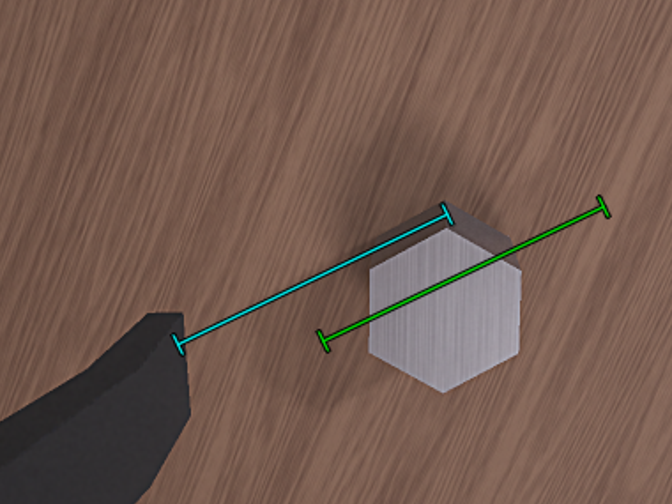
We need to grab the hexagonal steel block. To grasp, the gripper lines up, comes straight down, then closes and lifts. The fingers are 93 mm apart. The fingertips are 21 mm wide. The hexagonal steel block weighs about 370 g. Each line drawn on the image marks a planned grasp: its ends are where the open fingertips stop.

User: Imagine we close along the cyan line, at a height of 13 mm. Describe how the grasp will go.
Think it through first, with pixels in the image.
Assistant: Open fingertips: (178, 344) and (447, 214)
Way in: a finger hits the hexagonal steel block at (465, 261).
Answer: A finger hits the hexagonal steel block on the way in.
